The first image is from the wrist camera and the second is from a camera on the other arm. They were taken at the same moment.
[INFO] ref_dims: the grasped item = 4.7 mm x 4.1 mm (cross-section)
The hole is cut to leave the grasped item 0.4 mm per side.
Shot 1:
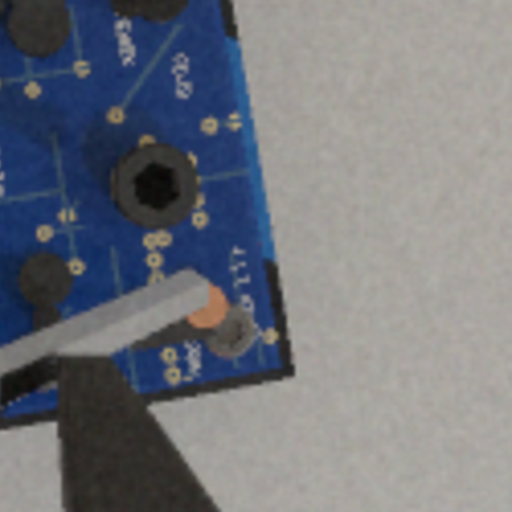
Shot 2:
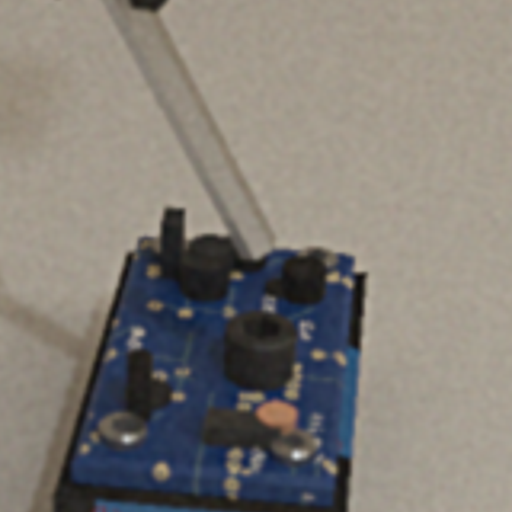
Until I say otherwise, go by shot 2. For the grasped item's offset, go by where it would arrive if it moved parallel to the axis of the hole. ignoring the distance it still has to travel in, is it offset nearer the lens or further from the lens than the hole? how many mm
nearer the lens, 10 mm
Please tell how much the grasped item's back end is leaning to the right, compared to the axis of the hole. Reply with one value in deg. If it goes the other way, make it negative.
-29
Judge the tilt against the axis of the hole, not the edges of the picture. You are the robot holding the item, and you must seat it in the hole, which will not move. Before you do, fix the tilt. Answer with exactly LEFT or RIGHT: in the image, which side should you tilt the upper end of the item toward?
RIGHT
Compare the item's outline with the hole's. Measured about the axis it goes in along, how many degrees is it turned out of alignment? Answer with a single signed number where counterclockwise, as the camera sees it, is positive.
-9 degrees
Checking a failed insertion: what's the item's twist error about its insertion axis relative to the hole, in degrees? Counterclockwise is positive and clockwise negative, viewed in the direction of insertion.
-9°
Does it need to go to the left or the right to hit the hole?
right
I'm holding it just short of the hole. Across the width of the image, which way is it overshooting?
To the left.
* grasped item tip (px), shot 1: x=189, y=291
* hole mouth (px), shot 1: x=157, y=186
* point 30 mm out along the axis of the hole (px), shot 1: x=188, y=191
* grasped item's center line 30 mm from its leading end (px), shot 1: x=51, y=354
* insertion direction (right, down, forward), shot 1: [0.00, 0.06, 1.00]
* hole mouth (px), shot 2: x=261, y=327
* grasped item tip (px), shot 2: x=260, y=250
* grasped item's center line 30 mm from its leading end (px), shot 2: x=137, y=20
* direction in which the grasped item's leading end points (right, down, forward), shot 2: [0.44, 0.68, 0.58]
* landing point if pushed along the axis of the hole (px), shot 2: x=253, y=370
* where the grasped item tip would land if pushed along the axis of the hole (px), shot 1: x=172, y=278
